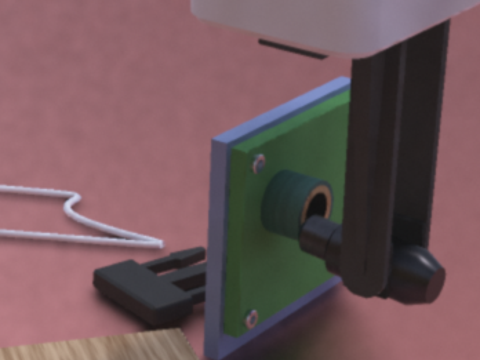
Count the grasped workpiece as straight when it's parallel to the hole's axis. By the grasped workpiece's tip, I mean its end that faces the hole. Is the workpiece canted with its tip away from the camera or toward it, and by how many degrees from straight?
Tip toward the camera, 2°
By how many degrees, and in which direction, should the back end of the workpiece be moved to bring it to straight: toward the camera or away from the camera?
2°, toward the camera
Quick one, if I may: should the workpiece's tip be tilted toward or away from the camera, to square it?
Away
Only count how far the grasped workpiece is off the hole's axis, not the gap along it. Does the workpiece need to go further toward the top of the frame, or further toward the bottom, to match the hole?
Further toward the top
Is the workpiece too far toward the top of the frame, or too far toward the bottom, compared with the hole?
Too far toward the bottom
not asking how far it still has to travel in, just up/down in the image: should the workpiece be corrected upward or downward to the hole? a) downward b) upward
b
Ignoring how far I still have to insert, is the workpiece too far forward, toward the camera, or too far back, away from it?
It's too far forward.
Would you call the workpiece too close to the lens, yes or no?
Yes
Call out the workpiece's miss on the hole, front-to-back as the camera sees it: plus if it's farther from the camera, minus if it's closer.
-7 mm
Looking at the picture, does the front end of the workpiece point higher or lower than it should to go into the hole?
higher
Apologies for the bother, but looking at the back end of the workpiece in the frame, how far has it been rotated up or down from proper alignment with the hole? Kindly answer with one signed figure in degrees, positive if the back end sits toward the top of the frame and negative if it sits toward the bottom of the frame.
-5°
